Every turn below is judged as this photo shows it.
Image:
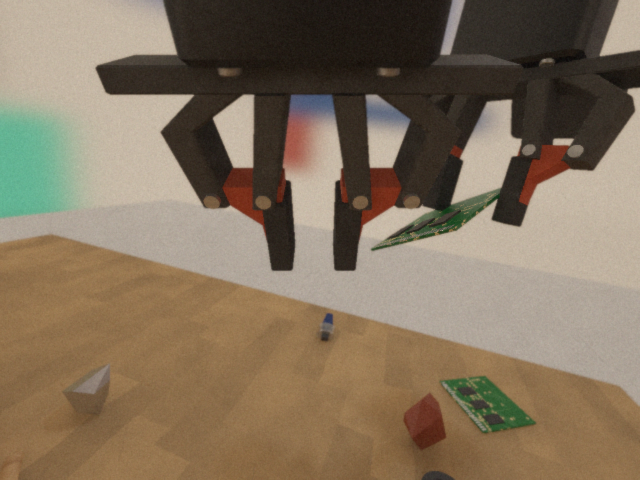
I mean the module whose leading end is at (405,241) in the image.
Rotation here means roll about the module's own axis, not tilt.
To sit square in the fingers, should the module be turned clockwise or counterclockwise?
Clockwise
